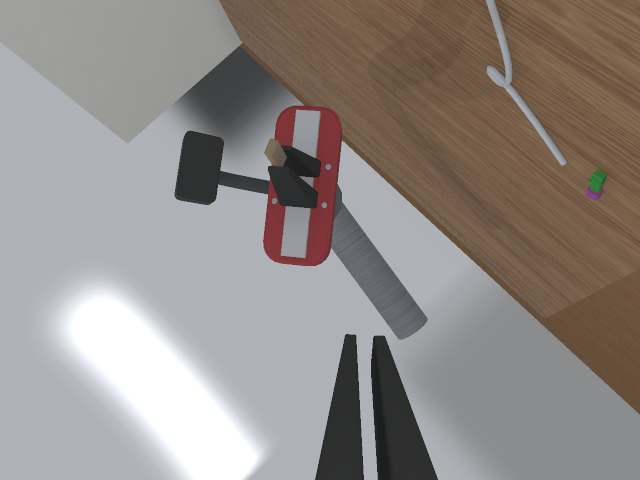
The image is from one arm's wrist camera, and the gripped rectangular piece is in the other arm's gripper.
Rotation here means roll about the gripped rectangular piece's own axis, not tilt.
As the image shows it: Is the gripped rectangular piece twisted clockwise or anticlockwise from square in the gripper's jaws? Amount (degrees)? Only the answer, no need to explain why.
Clockwise, 16°
